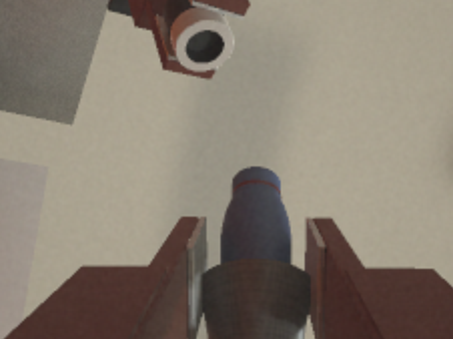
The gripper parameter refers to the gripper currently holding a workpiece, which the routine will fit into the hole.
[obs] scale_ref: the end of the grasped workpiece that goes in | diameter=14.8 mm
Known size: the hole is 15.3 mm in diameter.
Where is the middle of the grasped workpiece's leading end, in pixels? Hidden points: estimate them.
[256, 181]
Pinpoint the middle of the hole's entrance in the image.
[205, 47]
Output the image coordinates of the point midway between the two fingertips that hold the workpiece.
[255, 256]
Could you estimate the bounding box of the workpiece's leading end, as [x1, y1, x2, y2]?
[233, 166, 279, 196]
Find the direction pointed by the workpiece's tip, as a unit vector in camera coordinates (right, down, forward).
[0.02, -0.77, 0.64]
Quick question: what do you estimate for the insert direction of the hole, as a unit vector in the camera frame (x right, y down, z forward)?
[-0.28, -0.77, 0.58]
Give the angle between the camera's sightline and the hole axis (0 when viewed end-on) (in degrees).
39
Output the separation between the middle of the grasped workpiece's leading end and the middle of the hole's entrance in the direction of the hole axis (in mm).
67.6
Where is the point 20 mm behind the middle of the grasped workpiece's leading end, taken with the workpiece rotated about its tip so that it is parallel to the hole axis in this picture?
[276, 236]
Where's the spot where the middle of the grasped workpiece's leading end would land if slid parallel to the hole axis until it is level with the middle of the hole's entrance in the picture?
[205, 47]
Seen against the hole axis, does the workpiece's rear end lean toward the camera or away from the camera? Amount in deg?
7 degrees toward
